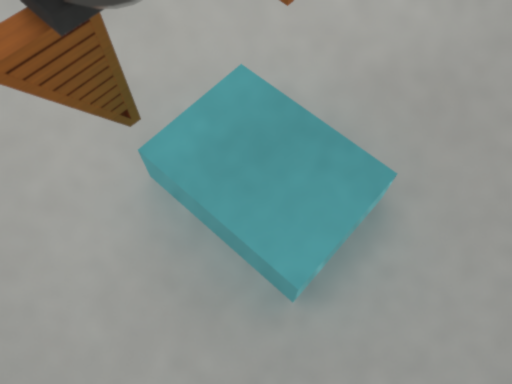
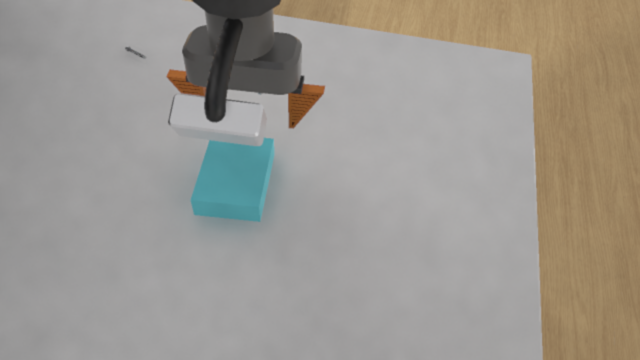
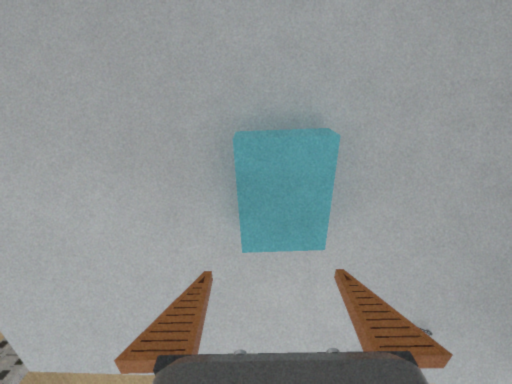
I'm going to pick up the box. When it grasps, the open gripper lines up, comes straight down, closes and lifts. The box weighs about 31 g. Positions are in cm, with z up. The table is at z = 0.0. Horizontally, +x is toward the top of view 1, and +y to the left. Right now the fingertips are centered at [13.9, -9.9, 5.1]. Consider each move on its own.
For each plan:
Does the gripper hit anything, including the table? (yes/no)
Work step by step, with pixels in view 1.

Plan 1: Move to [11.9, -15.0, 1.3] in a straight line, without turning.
Path of the gripper's tip: [213, 52] to [335, 151]
Height above the table: 5.1 cm to 1.3 cm
After 4.9 cm, a finger hits the box at [236, 180].
Answer: yes

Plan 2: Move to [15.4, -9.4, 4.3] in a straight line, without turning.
Path of the gripper's tip: [213, 52] to [203, 39]
Height above the table: 5.1 cm to 4.3 cm
Nothing is in the way.
Answer: no
